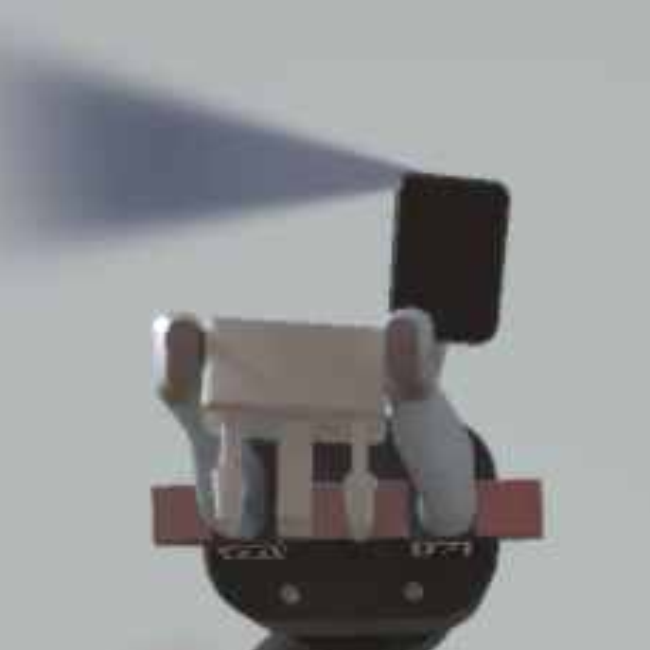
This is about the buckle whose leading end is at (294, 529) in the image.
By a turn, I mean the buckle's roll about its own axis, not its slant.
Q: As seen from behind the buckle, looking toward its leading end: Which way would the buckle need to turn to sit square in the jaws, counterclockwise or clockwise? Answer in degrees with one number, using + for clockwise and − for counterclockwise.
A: 6.4

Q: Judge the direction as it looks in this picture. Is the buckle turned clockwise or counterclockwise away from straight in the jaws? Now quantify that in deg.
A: Clockwise, 6.4°
